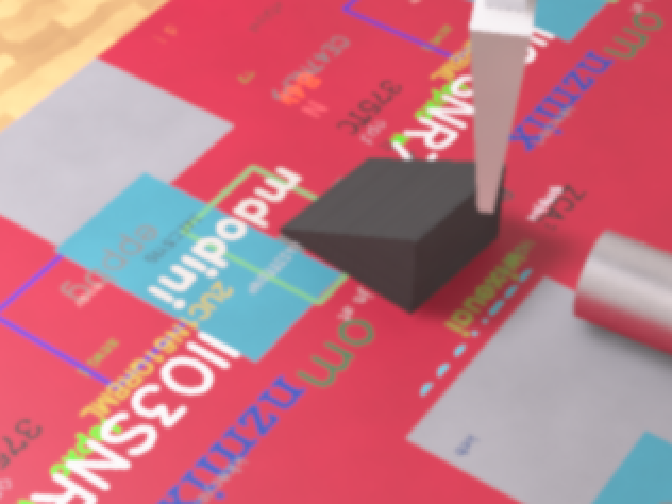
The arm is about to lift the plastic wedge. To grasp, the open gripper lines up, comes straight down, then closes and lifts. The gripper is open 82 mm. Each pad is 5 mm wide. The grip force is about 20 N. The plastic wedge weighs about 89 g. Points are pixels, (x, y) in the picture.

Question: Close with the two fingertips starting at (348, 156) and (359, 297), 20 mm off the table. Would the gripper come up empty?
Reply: Yes
